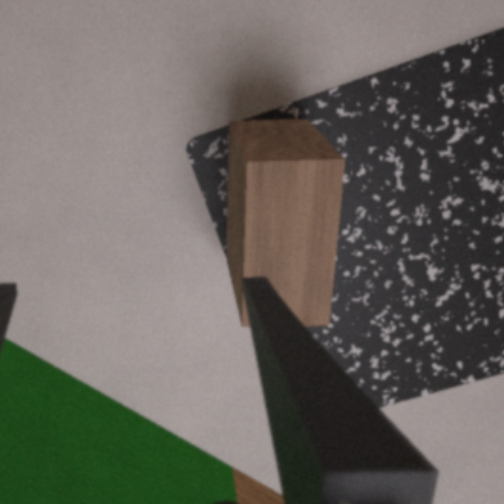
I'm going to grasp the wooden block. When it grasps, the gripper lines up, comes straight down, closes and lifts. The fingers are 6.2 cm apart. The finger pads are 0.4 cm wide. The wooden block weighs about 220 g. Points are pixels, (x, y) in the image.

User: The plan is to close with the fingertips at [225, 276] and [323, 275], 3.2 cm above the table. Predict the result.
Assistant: It's held firmly, and lifts cleanly.
